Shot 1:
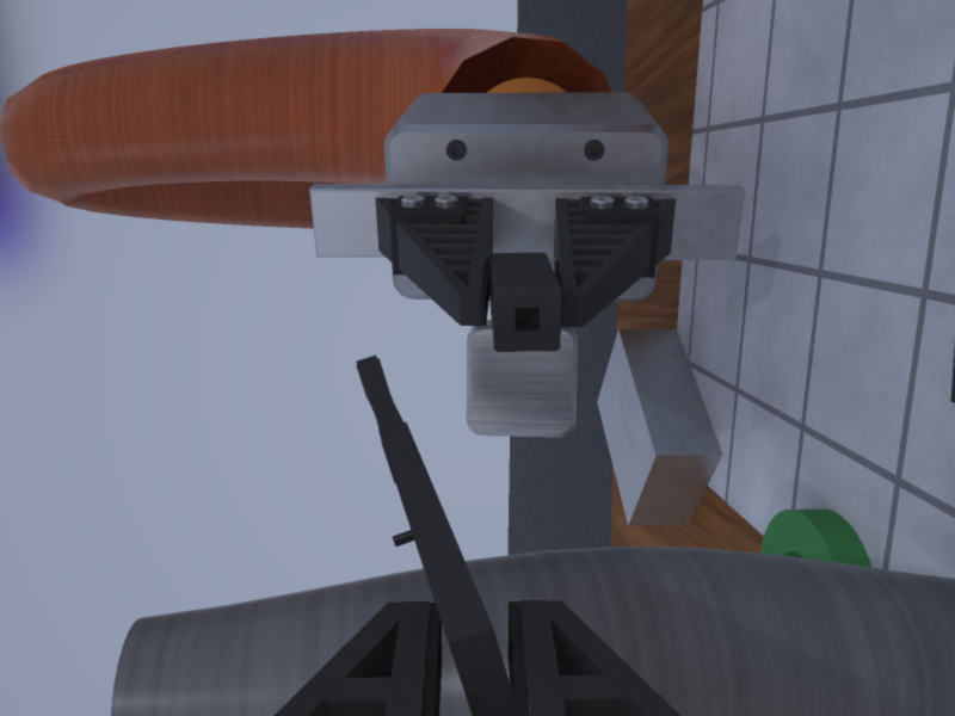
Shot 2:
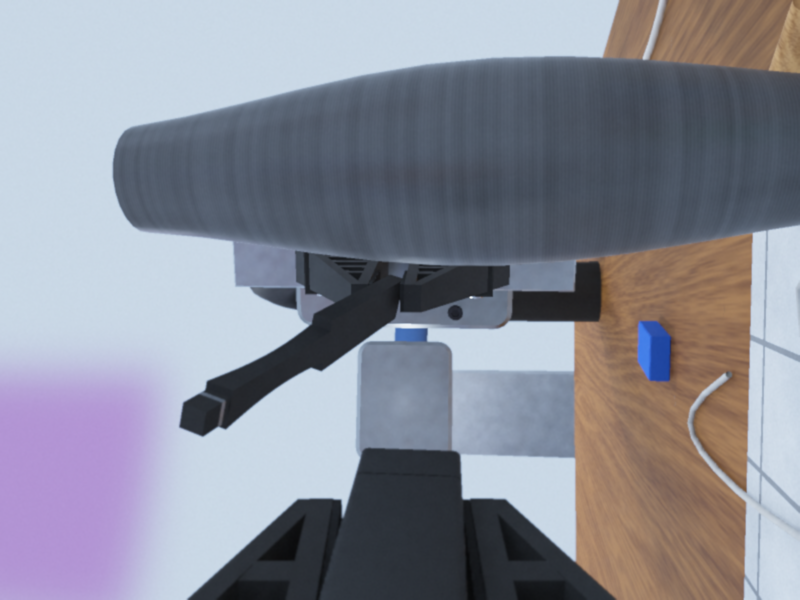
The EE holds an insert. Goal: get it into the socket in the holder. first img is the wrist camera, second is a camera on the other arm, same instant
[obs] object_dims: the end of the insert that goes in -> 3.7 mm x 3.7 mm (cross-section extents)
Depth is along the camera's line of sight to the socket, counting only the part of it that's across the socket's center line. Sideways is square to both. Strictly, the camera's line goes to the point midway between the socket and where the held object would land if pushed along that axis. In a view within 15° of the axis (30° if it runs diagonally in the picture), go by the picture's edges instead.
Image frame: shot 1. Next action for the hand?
Swing the insert's rear end 13° left, pivoting on its tip. Roll it 14° clockwise, as seen from its rear end. Move the insert 27.8 mm right and 10.4 mm towards the camera. Then slide it straight in.
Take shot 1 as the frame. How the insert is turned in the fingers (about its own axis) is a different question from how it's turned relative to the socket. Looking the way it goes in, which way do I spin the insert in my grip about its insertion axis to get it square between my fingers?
Clockwise
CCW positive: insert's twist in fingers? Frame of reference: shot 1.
+14°
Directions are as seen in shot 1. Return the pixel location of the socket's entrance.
(527, 319)
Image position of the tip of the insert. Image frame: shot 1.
(368, 367)
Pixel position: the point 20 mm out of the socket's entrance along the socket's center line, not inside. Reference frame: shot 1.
(535, 354)
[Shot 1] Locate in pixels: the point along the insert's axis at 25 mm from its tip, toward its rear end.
(388, 419)
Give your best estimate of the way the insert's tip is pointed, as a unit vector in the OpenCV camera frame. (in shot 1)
[-0.24, -0.31, 0.92]
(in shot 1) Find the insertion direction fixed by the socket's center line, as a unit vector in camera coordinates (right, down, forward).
[-0.01, -0.33, 0.94]
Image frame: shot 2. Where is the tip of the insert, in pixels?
(192, 420)
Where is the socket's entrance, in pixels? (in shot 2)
(410, 494)
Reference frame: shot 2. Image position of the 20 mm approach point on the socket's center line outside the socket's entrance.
(417, 431)
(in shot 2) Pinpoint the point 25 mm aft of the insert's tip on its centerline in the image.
(280, 365)
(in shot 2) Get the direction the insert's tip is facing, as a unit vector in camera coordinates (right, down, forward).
[-0.30, 0.20, -0.93]
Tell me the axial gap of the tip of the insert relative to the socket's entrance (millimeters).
3.7
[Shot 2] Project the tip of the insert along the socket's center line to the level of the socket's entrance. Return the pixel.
(181, 431)
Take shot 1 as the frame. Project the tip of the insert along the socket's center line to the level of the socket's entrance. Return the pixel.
(371, 360)
